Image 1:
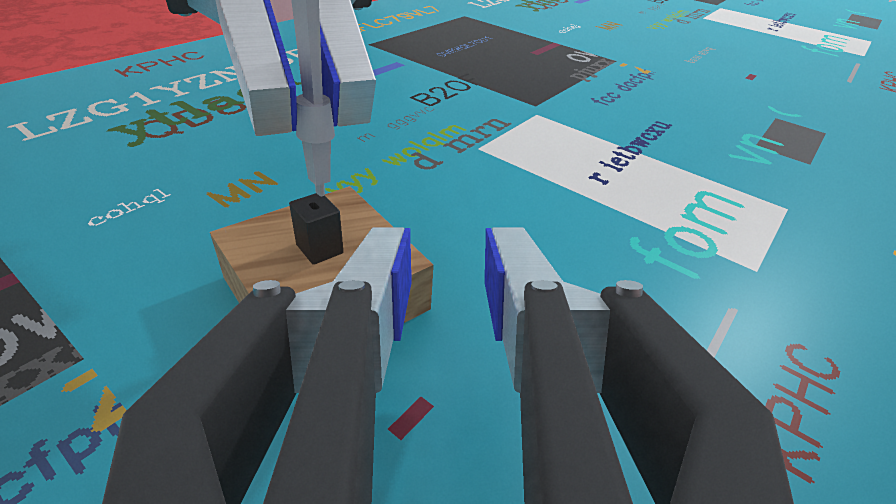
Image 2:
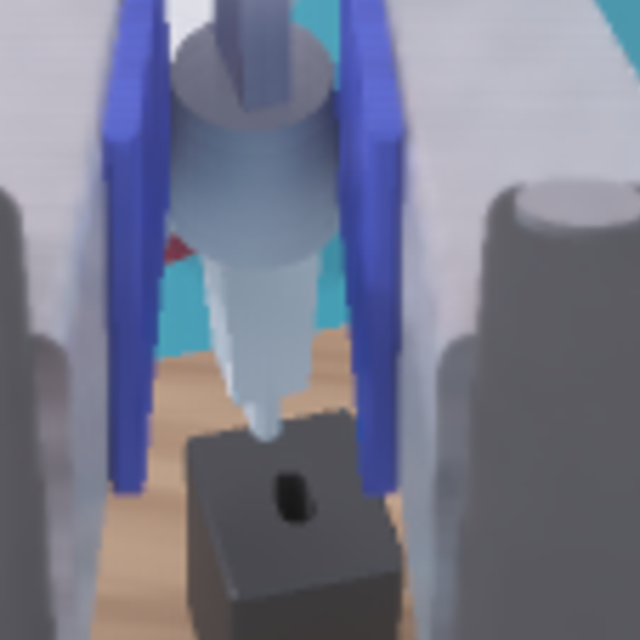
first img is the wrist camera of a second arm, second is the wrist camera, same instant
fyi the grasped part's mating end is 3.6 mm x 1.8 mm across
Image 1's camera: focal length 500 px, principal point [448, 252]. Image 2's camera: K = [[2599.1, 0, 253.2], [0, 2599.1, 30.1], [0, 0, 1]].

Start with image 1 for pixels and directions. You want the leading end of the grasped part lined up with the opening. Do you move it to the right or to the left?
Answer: Left
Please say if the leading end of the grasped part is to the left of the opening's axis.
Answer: No
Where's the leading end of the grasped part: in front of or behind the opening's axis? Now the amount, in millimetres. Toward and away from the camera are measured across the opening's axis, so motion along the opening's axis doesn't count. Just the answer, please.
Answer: In front, 1.5 mm
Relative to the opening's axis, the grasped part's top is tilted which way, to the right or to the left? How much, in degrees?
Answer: Right, 2°
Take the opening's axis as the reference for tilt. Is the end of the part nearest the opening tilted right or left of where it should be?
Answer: left
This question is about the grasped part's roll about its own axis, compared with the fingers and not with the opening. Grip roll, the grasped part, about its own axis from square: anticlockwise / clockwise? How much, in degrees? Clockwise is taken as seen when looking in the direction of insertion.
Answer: Hard to tell from this view: probably between 3° anticlockwise and 32° anticlockwise. A closer look or another angle would help.
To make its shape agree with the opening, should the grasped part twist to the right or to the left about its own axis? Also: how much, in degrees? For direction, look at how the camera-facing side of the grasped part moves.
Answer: Can't tell exactly from this view: somewhere between 16° left and 13° right. I'd look again from closer, or from another side.
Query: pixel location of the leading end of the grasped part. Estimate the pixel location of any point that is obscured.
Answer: [320, 193]
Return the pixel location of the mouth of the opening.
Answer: [314, 206]
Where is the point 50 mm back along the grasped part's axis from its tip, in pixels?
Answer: [305, 12]
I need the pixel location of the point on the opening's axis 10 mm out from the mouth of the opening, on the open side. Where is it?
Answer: [310, 177]
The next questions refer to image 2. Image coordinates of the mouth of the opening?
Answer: [293, 497]
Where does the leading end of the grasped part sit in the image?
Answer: [262, 418]
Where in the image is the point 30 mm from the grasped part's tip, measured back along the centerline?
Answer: [251, 54]
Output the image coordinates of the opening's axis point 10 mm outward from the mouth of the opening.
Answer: [297, 391]
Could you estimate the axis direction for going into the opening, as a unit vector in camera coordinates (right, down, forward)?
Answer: [-0.01, 0.75, 0.67]
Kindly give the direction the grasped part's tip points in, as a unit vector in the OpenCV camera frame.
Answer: [0.02, 0.74, 0.67]
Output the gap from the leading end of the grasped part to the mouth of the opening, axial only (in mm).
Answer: 5.3 mm
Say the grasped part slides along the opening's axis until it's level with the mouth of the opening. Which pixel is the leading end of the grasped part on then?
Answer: [261, 474]
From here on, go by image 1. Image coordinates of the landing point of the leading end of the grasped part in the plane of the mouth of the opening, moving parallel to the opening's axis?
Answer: [322, 208]
